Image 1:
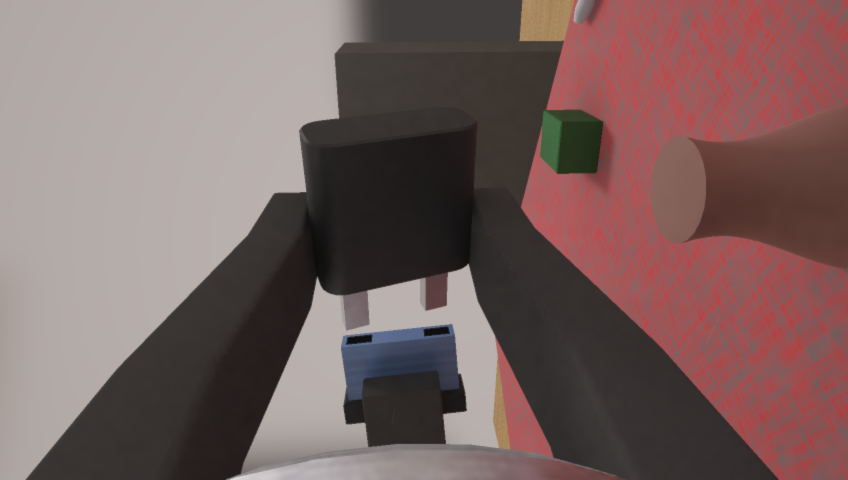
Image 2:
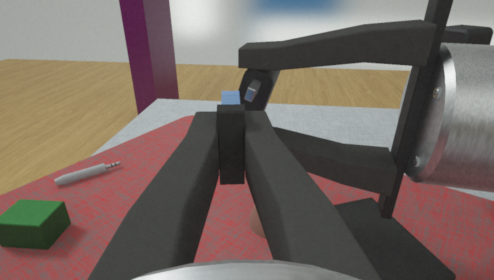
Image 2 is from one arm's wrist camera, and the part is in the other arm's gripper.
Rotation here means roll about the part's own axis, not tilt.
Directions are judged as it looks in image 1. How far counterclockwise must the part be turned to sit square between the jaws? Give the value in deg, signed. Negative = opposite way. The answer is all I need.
-18

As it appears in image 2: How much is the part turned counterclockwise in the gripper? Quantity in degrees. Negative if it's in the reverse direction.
-18
